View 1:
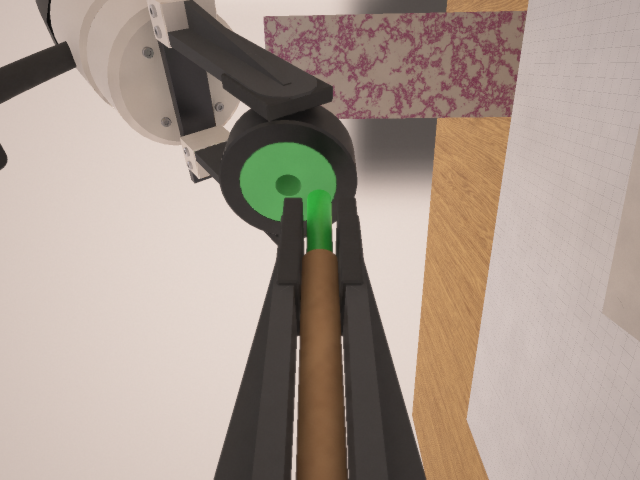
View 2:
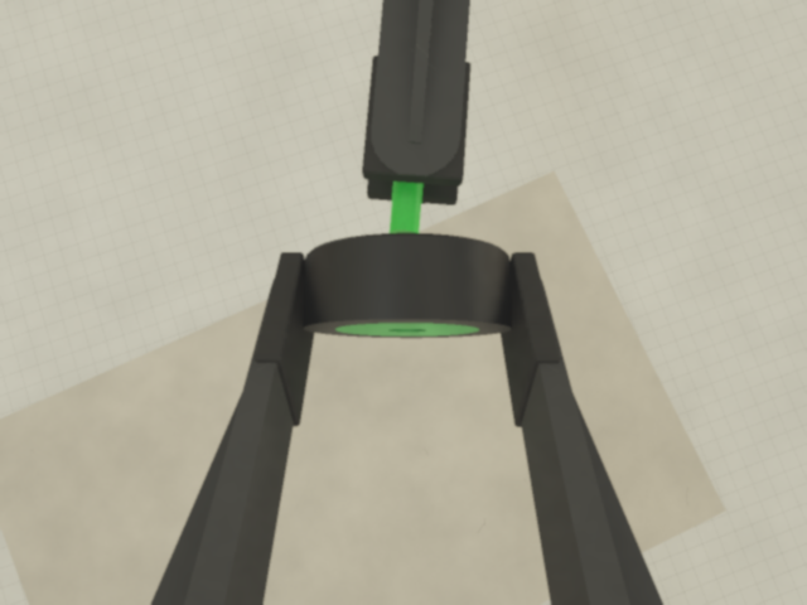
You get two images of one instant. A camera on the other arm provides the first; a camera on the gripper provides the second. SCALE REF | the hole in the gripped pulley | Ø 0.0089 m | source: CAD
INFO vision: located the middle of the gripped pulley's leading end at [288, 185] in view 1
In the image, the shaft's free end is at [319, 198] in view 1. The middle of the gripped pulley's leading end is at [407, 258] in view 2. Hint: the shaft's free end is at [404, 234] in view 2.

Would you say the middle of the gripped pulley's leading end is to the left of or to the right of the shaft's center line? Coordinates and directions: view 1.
left
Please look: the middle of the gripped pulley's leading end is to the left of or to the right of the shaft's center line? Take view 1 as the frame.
left
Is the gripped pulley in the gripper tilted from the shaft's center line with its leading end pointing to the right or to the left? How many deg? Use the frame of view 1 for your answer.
0.4 degrees left
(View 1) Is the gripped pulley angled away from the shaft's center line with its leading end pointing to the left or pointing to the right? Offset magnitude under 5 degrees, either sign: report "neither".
neither
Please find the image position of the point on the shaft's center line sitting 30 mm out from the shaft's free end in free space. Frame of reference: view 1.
[318, 145]
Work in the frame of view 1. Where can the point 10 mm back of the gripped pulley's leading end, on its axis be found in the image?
[289, 169]
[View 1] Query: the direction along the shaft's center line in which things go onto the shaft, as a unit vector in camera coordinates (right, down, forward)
[0.01, 0.72, -0.69]
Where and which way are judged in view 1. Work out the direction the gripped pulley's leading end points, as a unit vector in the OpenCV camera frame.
[0.00, 0.67, -0.74]
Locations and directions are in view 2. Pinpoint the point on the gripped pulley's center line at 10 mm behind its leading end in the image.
[407, 300]
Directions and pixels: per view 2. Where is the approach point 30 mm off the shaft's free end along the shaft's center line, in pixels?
[394, 351]
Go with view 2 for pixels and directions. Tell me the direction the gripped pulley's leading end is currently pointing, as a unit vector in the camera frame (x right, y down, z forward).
[0.00, -0.99, 0.14]
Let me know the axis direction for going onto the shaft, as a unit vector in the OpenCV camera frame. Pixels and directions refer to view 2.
[0.08, -0.99, 0.14]
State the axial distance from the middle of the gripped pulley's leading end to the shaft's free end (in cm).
0.87
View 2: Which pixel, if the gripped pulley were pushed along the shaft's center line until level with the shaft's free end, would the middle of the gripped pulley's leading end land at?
[410, 222]
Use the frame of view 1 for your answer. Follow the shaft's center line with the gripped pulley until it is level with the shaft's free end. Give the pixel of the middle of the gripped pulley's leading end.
[287, 202]
